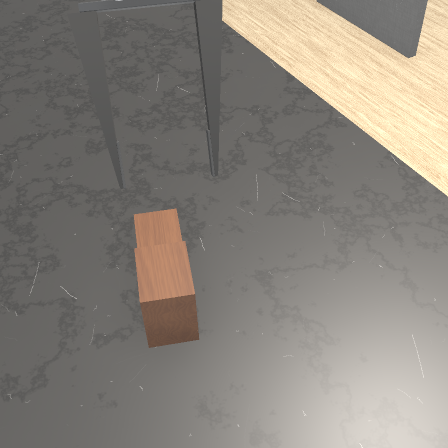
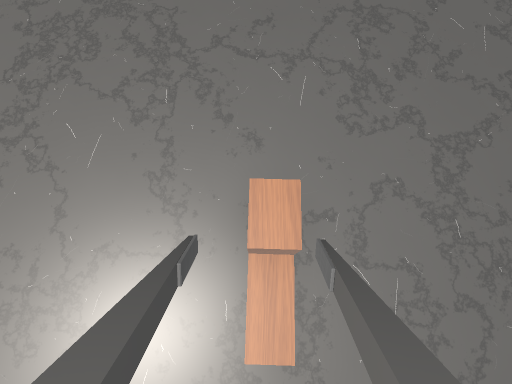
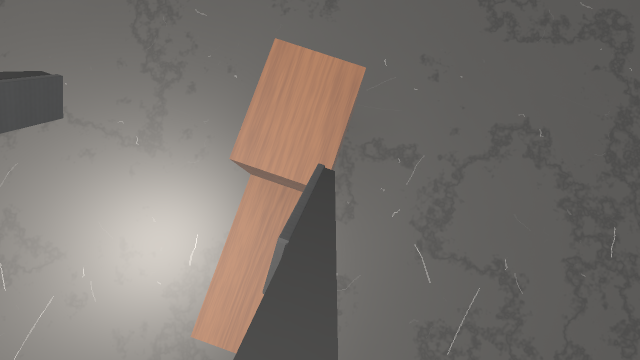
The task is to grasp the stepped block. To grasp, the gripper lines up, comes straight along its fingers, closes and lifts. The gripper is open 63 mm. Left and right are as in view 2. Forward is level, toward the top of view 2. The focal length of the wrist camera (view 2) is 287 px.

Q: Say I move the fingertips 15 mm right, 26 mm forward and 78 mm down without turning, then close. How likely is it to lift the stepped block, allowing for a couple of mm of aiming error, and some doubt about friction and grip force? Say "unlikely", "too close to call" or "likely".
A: likely
